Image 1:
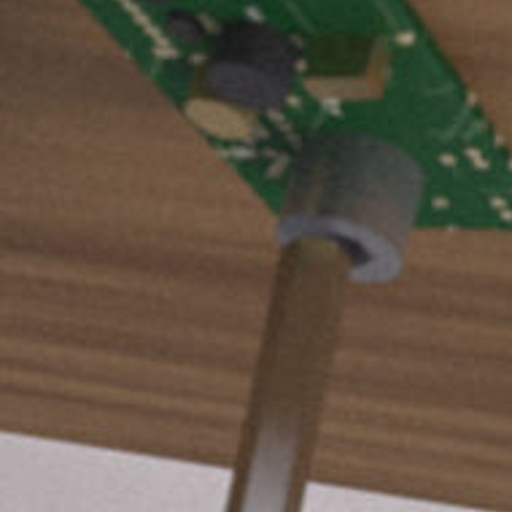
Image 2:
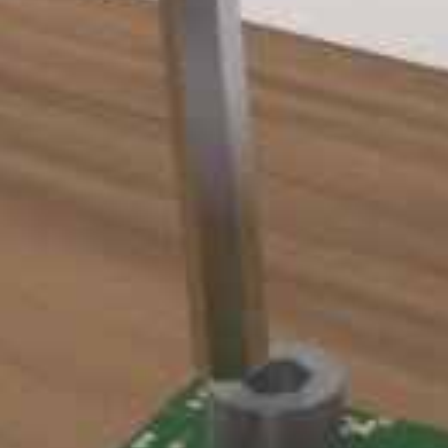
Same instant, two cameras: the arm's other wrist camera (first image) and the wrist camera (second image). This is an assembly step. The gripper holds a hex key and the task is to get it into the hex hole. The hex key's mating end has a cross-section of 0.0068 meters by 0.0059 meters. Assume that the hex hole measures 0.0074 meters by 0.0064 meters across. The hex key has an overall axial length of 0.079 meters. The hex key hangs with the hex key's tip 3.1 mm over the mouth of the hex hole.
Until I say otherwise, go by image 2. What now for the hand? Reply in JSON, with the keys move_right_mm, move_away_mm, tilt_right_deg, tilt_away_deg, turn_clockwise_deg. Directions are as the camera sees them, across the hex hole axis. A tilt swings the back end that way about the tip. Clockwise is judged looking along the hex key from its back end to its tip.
{"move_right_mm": 3.8, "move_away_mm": 4.0, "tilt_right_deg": 4, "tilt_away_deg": -2, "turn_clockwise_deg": -3}
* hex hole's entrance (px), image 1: [338, 248]
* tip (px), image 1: [317, 249]
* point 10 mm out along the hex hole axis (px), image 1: [311, 342]
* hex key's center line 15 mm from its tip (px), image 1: [287, 396]
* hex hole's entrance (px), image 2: [275, 376]
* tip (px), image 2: [232, 368]
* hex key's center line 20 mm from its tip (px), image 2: [213, 159]
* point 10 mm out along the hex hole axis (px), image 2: [275, 277]
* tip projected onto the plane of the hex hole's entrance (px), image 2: [233, 400]
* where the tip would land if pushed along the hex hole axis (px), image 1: [326, 220]

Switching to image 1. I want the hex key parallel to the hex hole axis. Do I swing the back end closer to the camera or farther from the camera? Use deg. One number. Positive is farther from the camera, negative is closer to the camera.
3

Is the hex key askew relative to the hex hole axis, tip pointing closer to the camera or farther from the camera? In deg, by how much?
3° farther

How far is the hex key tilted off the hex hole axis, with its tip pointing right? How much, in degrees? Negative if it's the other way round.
-4

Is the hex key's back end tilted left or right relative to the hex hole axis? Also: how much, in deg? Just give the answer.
4° right
